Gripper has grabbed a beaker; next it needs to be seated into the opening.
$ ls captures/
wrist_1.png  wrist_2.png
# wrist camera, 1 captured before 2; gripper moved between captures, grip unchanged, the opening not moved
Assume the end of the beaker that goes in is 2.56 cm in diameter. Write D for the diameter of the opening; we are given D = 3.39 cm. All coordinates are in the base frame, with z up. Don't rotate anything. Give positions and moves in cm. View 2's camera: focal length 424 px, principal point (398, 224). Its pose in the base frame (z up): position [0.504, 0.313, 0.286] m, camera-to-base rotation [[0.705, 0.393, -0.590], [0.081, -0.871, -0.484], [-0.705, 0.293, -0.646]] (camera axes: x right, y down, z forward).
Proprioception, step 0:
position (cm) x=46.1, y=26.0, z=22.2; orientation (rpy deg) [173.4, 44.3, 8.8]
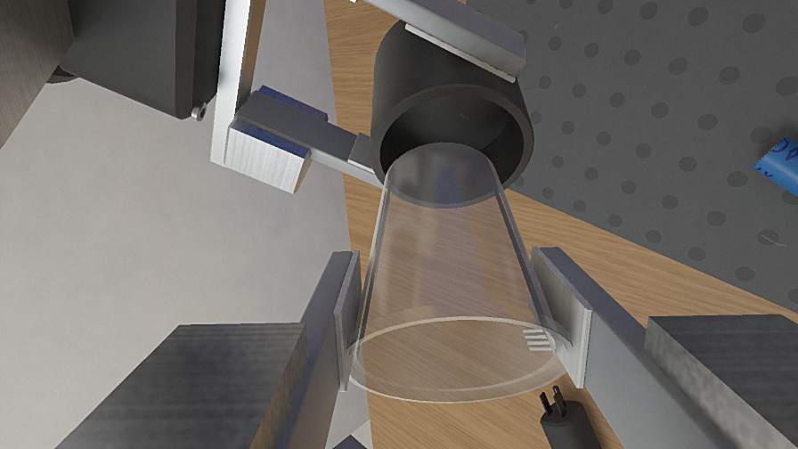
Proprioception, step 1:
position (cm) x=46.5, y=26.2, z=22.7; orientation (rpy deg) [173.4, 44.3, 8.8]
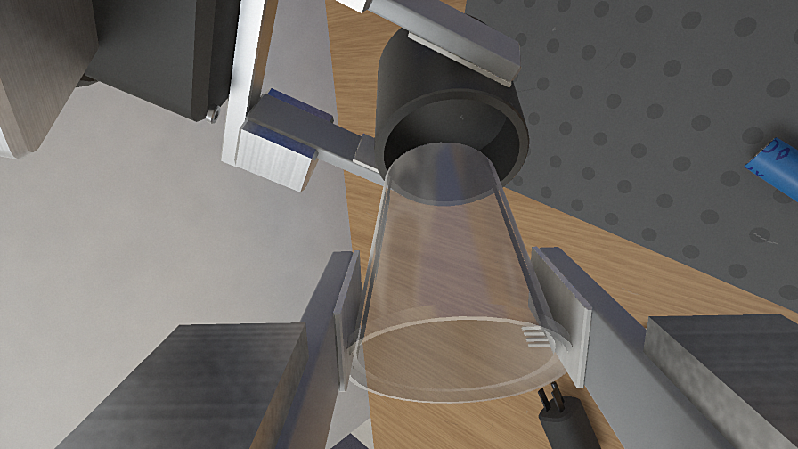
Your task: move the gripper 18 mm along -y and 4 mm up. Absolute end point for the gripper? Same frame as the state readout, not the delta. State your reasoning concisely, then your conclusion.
Now at x=46.5, y=26.2, z=22.7
Move by x=0.0, y=-1.8, z=0.4
x: 46.5 + 0.0 = 46.5
y: 26.2 - 1.8 = 24.4
z: 22.7 + 0.4 = 23.1
So: x=46.5, y=24.4, z=23.1
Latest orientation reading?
[173.4, 44.3, 8.8]
